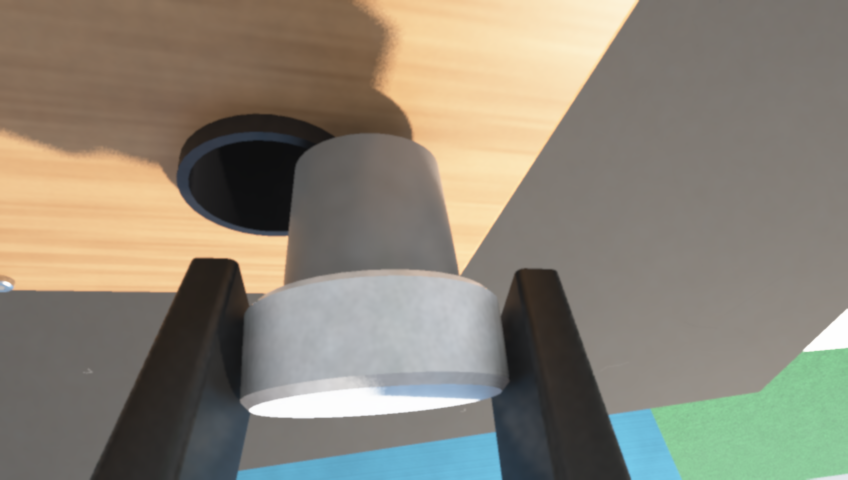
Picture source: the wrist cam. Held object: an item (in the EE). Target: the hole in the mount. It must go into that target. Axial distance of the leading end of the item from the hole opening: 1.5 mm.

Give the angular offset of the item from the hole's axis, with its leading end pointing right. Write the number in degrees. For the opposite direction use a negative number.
0
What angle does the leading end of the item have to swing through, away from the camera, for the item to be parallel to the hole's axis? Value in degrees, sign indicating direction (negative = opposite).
8
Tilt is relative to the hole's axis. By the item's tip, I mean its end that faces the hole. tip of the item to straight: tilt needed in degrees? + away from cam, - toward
+8°
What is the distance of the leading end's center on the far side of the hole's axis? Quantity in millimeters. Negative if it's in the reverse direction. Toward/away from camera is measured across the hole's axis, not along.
-7
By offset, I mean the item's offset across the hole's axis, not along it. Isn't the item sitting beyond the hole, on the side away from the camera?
No
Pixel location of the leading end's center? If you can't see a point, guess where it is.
(367, 173)
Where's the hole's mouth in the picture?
(270, 191)
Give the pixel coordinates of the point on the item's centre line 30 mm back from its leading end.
(378, 400)
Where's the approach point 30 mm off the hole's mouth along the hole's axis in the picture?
(258, 402)
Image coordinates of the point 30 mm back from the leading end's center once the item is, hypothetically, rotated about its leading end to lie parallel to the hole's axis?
(381, 393)
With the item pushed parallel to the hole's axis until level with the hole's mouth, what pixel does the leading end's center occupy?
(367, 165)
